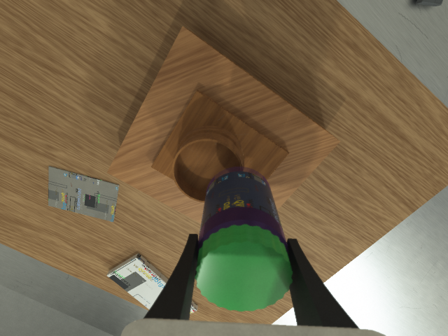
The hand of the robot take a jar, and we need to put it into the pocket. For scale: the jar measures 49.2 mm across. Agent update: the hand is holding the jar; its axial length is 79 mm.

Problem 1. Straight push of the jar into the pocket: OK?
Not yet. Move the jar 25.1 mm left and 10.8 mm to the near side. Then guide it straight in.
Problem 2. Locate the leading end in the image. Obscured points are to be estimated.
(238, 194)
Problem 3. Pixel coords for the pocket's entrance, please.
(207, 172)
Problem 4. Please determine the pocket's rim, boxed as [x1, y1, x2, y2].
[174, 140, 241, 201]
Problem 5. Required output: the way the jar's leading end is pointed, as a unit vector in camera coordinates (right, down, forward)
[0.02, -0.42, 0.91]
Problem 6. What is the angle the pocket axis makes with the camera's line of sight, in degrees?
26°
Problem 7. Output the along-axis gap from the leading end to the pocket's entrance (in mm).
12.7 mm
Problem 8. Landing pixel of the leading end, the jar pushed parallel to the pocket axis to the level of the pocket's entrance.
(237, 186)
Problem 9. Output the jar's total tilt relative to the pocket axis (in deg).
0°
